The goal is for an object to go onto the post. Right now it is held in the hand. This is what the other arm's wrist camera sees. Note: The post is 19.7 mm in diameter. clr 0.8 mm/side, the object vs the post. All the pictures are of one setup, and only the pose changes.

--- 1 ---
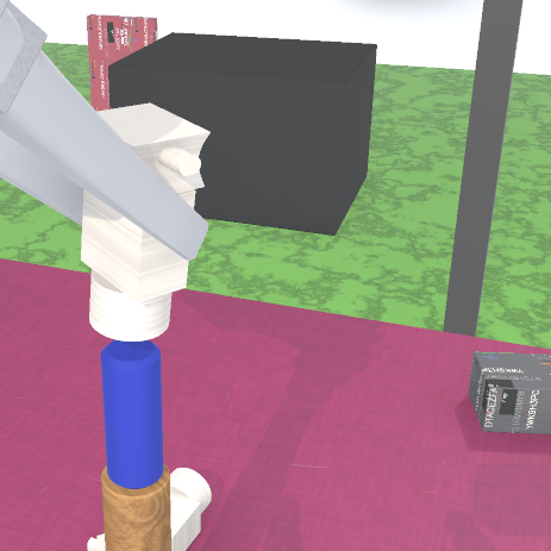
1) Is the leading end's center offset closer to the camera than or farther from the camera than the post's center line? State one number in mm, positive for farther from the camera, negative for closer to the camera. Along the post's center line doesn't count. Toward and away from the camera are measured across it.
-4
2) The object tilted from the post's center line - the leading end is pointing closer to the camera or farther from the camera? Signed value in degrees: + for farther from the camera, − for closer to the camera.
+2
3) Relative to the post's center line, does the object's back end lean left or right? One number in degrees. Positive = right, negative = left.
+5
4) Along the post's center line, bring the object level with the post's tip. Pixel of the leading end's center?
(130, 354)
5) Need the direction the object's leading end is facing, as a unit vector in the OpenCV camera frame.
[-0.07, 0.90, 0.43]
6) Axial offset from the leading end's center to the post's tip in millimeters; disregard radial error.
13 mm

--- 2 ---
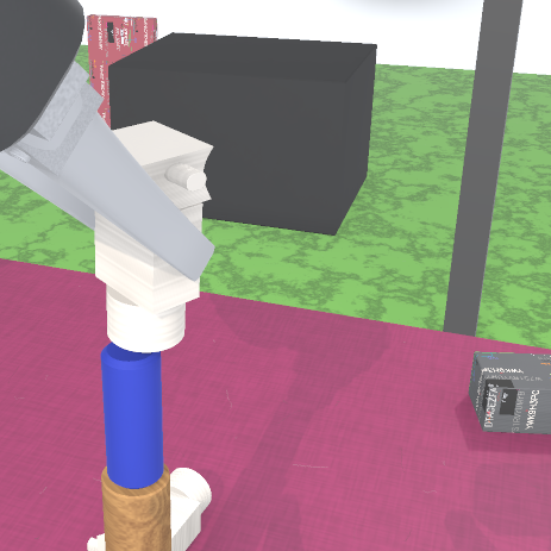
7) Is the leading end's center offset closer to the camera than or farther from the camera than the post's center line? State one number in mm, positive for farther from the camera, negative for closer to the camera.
+2
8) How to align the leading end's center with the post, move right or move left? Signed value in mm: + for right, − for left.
-5
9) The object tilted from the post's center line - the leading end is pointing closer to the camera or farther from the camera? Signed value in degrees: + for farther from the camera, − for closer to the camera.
+2
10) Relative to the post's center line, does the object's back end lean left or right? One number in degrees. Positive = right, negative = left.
+2
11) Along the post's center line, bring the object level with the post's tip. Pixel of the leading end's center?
(146, 344)
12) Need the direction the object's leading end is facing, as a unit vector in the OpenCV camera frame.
[-0.01, 0.90, 0.43]
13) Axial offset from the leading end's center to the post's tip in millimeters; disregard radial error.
5 mm
